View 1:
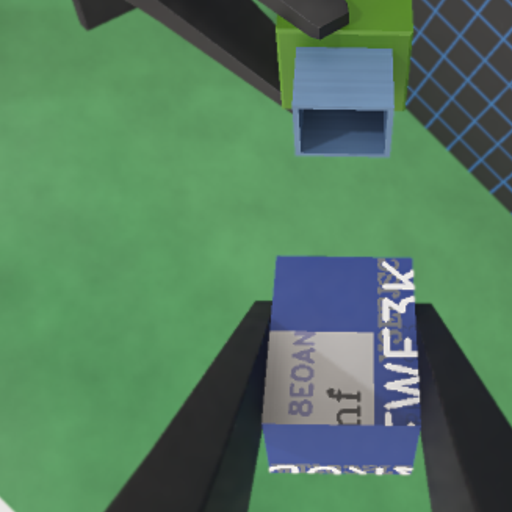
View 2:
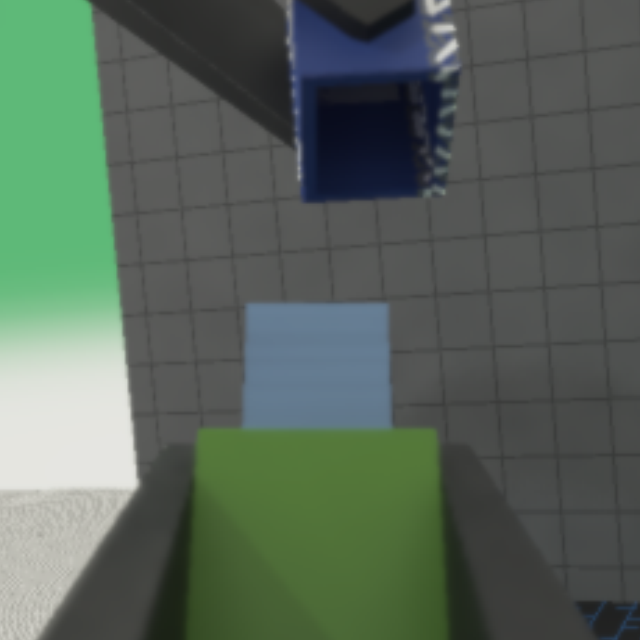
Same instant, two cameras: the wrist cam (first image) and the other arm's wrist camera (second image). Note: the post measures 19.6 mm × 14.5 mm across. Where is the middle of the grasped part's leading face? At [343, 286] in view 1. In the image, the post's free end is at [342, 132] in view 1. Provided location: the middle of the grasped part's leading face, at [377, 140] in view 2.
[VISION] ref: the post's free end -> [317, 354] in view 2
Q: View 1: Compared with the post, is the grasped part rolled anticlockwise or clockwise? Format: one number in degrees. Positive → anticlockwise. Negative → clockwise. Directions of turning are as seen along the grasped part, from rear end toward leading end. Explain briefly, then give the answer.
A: Across its leading end, its midline runs from [279, 285] to [408, 287]
Matched to the post, that would run from [279, 285] to [408, 287]
So it's rolled about 0°
Answer: 0
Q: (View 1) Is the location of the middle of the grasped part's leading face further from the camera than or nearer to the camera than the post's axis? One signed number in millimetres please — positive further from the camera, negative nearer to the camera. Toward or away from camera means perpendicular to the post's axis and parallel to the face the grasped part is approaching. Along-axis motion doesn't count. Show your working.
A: View 1: leading end at [343, 286], post at [342, 132]
View 2: leading end at [377, 140], post at [317, 354]
Let g be the gap along the axis, d the offset away from view 1's camera, and s the offset to the right in view 1
s ≈ 0.7 mm
In view 1 it looks 28.1 mm out along the axis: 0.74 g + 0.68 d = 28.1
In view 2 it looks 7.3 mm across the axis (right is positive): 1.0 d = 7.3
Solving: g = 31.3 mm, d = 7.3 mm
Answer: 7.3
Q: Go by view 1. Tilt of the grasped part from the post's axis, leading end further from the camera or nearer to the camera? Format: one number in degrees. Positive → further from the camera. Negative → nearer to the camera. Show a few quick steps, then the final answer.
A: If it were straight, the grasped part would be seen about 59° from end-on
It's seen about 55° from end-on
Its rear end leans 59 - 55 = 4° nearer to the camera, so its leading end points further from the camera
Answer: 4
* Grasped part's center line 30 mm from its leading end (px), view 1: [341, 440]
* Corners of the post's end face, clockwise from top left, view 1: [292, 105], [394, 107], [389, 157], [295, 155]
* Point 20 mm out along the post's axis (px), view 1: [341, 212]
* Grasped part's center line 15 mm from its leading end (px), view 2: [365, 51]
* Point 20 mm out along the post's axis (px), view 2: [317, 210]
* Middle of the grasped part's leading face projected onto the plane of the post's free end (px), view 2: [383, 357]
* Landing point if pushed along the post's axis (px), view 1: [345, 156]
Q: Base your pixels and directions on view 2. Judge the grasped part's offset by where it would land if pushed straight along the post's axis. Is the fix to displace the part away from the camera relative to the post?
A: No
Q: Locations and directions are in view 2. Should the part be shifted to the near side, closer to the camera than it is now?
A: Yes
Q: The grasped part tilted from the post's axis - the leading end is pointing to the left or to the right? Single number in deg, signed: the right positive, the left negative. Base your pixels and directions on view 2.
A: 4
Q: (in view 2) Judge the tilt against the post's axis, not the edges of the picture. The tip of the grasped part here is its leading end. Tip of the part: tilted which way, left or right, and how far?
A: 4° to the right
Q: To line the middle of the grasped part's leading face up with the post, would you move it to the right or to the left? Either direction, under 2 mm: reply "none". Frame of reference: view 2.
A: Left
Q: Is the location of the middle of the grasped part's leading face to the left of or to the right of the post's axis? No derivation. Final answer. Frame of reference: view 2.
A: Right
